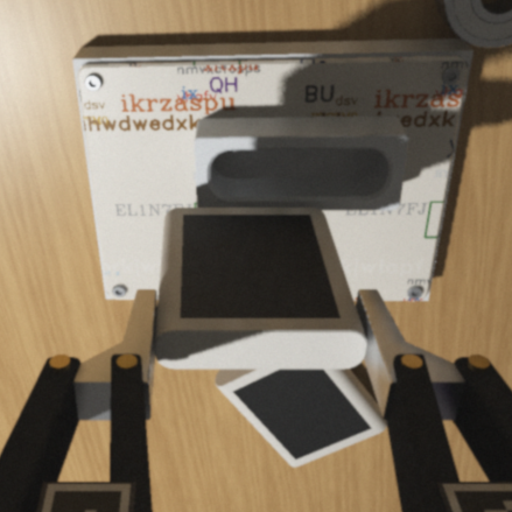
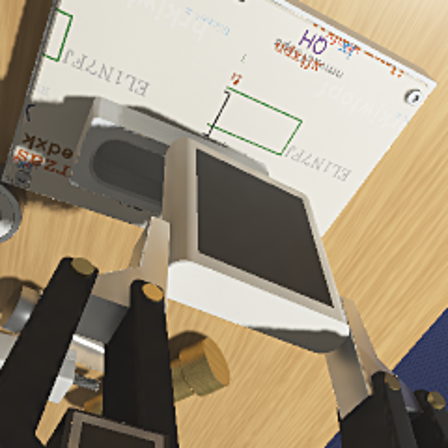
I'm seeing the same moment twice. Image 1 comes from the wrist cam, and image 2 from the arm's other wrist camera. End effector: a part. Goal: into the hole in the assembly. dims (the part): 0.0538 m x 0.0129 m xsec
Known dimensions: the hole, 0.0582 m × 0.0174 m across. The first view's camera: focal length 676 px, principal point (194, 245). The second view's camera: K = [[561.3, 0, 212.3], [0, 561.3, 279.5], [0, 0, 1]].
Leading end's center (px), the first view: (244, 223)
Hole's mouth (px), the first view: (298, 175)
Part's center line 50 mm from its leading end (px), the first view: (256, 317)
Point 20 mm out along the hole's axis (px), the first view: (303, 204)
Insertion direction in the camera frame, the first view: [0.06, -0.54, 0.84]
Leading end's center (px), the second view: (240, 181)
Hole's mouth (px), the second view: (174, 186)
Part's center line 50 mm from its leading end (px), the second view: (253, 276)
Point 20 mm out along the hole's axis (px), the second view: (176, 219)
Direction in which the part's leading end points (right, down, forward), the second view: [-0.03, -0.65, 0.76]
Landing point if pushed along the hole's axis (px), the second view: (237, 170)
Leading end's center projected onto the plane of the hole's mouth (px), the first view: (244, 213)

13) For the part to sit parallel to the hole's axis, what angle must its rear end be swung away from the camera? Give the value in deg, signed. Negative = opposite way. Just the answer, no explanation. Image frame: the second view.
+2

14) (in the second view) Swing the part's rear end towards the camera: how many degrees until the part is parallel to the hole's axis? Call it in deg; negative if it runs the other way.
-2

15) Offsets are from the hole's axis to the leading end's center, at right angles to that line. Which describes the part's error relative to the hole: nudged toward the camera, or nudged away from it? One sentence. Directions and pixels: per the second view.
It's nudged toward the camera.

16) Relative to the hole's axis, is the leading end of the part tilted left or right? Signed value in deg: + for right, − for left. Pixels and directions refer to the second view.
+3

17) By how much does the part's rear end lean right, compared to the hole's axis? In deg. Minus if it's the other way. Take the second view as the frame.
-3

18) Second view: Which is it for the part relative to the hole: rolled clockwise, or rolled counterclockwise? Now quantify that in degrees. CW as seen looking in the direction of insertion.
Clockwise, 2 degrees

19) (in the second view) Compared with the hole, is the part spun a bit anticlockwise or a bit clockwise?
clockwise
